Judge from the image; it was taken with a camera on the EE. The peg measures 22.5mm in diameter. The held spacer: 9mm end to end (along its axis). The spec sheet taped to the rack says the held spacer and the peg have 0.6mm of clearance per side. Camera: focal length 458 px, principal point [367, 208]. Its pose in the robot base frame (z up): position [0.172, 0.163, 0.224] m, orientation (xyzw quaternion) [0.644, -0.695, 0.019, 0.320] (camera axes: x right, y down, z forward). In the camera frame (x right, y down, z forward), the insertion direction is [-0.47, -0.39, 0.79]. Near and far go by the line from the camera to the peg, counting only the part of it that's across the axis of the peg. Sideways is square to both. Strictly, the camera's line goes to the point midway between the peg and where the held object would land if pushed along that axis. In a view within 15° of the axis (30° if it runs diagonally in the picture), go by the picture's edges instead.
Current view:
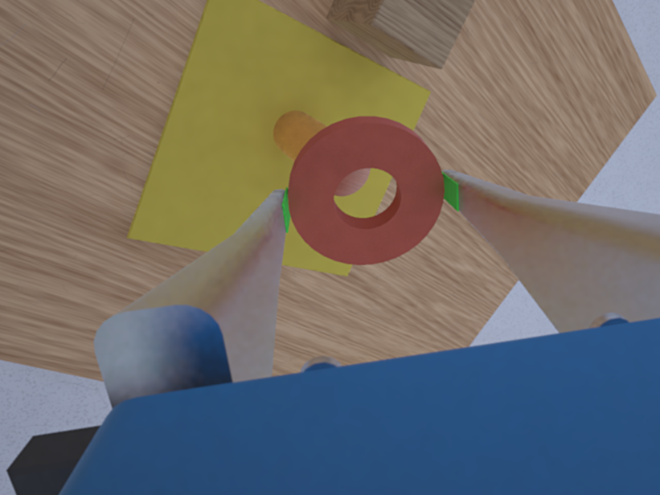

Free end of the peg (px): [346, 170]
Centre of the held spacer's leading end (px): [364, 189]
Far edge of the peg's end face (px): [364, 184]
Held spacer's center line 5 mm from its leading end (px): [366, 195]
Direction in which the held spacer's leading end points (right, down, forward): [-0.13, -0.46, 0.88]
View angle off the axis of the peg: 32°
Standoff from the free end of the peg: 19.8 mm
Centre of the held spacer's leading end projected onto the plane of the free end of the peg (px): [341, 171]
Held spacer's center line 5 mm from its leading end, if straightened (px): [371, 194]
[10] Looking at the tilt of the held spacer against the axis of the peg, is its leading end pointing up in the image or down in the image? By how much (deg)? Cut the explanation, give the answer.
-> 15° up
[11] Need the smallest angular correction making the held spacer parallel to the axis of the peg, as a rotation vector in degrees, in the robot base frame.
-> [20, 2, 0]
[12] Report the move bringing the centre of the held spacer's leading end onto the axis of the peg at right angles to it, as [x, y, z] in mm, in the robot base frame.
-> [0.4, -1.9, 0.0]
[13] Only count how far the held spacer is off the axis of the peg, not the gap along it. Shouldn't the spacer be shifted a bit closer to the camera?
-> No
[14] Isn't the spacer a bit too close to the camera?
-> Yes
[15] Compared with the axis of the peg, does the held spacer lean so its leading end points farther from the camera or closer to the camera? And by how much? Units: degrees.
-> 14° farther
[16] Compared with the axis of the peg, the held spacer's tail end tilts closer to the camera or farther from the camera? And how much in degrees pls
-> 14° closer
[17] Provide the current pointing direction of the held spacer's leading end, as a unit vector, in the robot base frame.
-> [0.04, -0.35, -0.94]
